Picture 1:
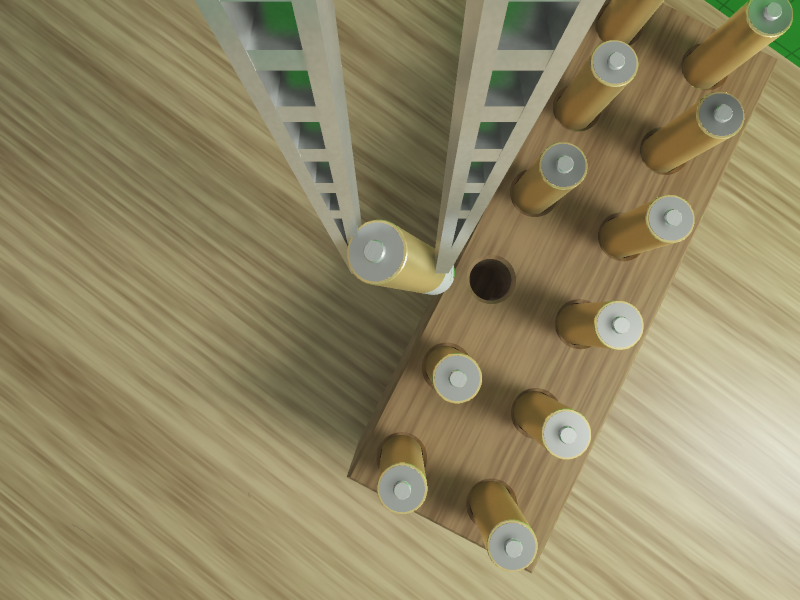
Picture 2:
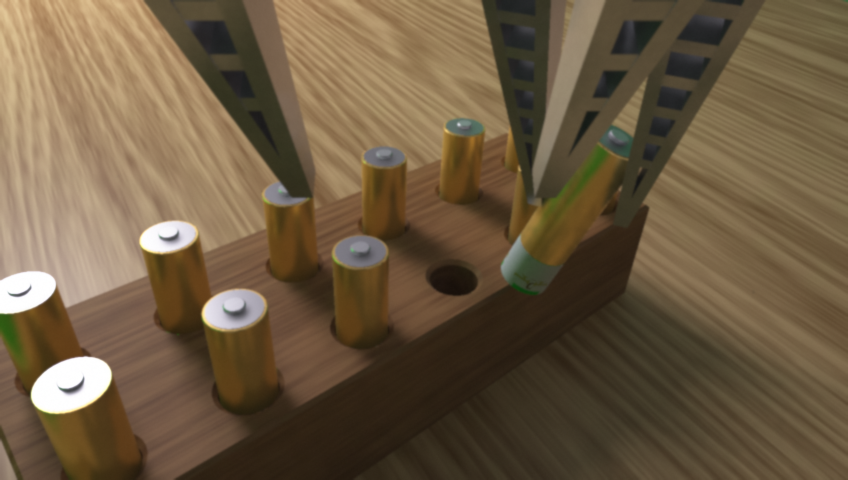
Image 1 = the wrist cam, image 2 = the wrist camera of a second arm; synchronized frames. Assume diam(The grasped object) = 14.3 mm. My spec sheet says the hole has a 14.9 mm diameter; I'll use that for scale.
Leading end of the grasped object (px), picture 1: (433, 273)
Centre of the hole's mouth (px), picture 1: (491, 279)
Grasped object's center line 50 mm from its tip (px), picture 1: (375, 251)
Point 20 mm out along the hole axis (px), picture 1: (505, 272)
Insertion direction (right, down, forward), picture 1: [0.00, 0.05, 1.00]
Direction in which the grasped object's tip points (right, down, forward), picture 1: [0.33, 0.03, 0.94]
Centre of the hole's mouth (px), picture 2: (454, 276)
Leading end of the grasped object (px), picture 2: (523, 276)
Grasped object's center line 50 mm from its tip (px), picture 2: (617, 139)
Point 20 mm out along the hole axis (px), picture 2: (458, 222)
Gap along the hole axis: 8.4 mm
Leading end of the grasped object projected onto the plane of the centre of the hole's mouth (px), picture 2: (519, 298)
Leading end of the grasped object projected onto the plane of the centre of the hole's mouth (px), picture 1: (431, 276)
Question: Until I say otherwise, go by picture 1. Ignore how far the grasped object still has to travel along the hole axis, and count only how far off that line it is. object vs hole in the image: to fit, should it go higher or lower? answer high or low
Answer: low
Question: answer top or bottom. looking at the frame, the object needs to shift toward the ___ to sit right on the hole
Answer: bottom
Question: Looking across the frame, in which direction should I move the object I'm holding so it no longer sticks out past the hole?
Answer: To the right.
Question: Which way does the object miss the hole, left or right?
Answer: left
